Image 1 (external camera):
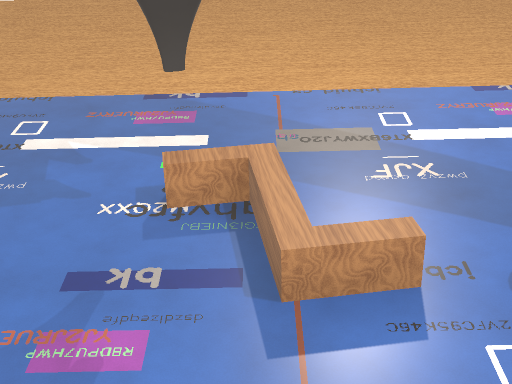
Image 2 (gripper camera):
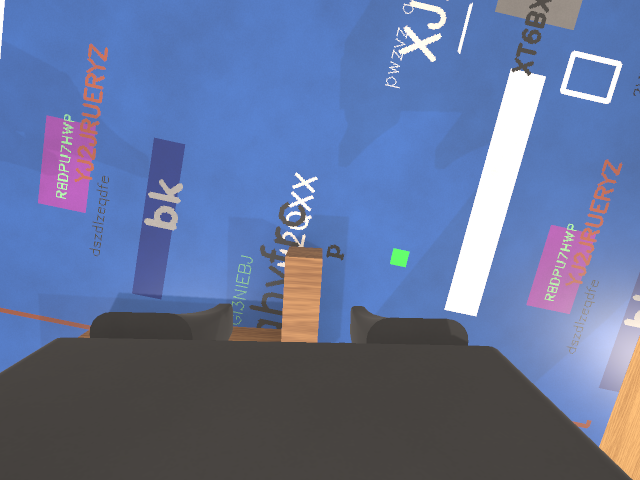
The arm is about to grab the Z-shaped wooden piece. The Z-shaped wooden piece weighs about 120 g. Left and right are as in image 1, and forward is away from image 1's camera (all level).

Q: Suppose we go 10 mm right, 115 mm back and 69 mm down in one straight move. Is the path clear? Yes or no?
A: Yes
